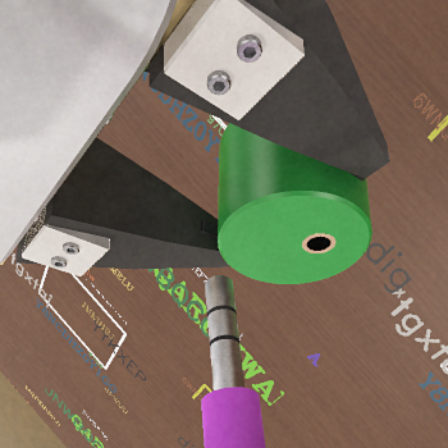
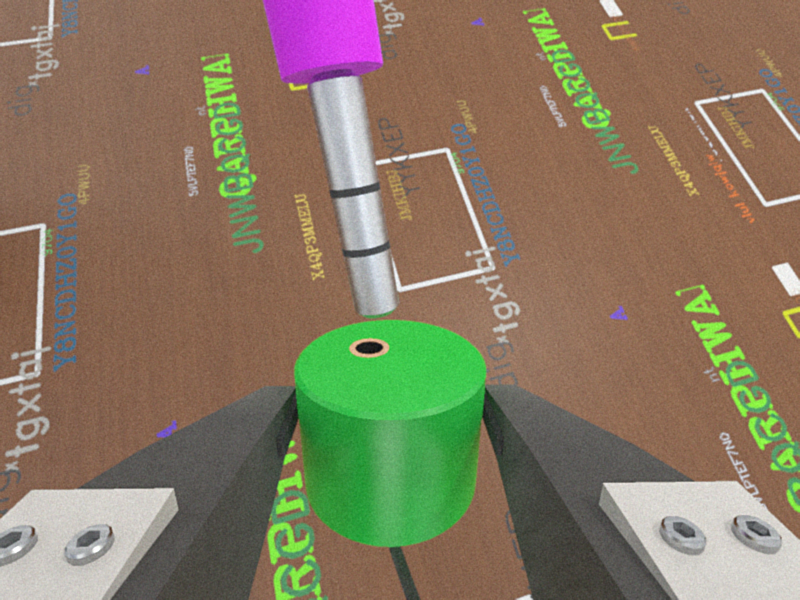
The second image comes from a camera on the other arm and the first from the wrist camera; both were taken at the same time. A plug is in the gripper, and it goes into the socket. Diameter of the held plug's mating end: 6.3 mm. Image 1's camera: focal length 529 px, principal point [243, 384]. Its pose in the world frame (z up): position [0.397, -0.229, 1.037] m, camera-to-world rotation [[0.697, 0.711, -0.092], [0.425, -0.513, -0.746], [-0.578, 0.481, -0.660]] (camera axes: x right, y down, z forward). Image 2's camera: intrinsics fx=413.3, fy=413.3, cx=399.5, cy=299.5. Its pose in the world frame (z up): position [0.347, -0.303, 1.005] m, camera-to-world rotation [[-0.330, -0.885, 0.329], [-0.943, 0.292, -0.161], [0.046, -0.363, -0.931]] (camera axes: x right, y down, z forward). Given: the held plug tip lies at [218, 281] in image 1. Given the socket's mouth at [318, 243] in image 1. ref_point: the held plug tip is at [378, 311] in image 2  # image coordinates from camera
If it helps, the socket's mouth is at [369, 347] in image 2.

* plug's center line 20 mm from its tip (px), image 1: [226, 357]
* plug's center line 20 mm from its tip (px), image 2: [350, 164]
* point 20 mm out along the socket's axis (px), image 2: [367, 264]
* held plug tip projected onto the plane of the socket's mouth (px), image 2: [380, 439]
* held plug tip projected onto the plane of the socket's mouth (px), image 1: [219, 200]

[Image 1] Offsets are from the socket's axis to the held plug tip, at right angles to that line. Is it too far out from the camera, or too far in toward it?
Too far in toward the camera, 19.4 mm.

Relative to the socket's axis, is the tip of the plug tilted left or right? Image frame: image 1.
left

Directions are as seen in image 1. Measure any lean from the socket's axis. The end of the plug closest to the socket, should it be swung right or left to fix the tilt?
It should be swung right.

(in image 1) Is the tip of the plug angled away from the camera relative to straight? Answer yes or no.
yes

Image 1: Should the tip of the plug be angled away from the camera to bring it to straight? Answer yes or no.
no

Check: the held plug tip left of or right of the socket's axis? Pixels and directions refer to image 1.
left

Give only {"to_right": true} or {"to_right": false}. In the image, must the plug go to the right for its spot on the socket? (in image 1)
{"to_right": true}
